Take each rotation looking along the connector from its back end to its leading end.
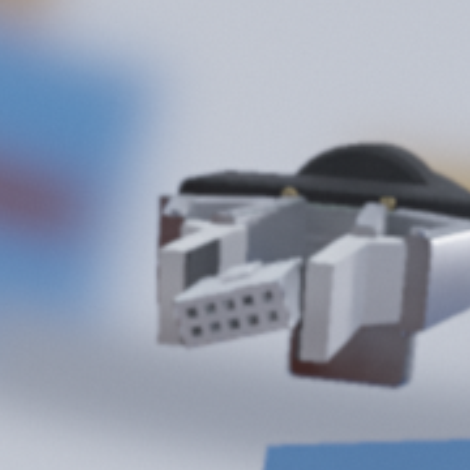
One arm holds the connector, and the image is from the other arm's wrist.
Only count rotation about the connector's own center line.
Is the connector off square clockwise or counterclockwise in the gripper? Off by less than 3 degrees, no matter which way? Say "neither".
clockwise
